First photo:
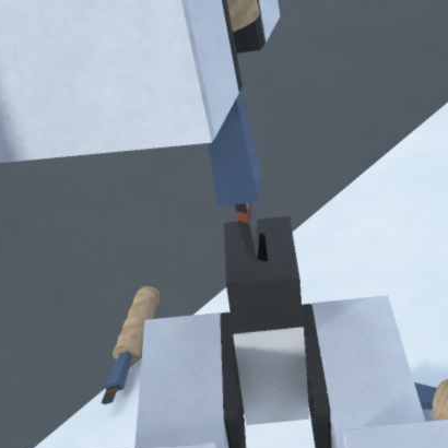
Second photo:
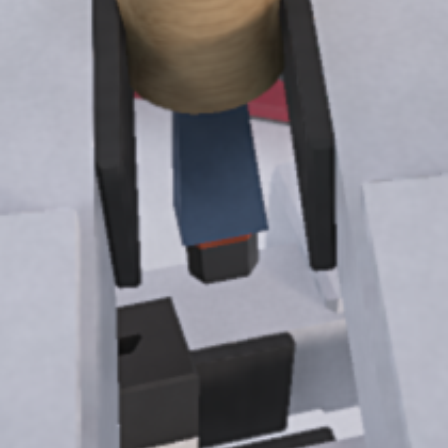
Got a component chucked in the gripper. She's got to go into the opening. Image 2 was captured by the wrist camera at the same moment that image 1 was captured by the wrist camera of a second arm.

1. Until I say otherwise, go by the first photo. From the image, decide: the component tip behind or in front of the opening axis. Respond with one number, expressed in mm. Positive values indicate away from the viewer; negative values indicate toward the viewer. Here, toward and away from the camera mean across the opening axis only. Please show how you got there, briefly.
The first photo: tip at [252, 248], opening at [259, 247]
The second photo: tip at [225, 274], opening at [106, 349]
Let g be the gap along the axis, d the offset away from the first photo's camera, and s the offset to the right in the first photo
s ≈ -1.0 mm
In the first photo it looks 0.0 mm out along the axis: 0.81 g + 0.59 d = 0.0
In the second photo it looks 12.0 mm across the axis (right is positive): -0.98 d - 0.21 s = 12.0
Solving: g = 8.8 mm, d = -12.0 mm
Answer: -12.0
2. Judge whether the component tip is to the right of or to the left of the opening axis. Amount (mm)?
1.0 mm left
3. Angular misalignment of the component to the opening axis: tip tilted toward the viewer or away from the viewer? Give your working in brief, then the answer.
If it were straight, the component would be seen about 54° from end-on
It's seen about 60° from end-on
Its back end leans 60 - 54 = 6° away from the viewer, so its tip points toward the viewer
Answer: Toward
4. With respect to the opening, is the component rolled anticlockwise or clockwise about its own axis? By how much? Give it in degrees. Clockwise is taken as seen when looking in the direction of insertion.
5° clockwise
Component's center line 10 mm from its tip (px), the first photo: [239, 182]
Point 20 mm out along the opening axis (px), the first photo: [247, 131]
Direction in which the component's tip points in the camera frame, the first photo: [0.18, 0.84, 0.52]
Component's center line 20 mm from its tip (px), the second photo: [213, 140]
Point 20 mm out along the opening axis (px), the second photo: [102, 208]
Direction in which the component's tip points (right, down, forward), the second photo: [0.08, 0.76, 0.64]
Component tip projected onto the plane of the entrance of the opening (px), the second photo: [223, 332]
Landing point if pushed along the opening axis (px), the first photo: [257, 297]
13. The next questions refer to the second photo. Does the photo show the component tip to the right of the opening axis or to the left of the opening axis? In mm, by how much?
11.9 mm right
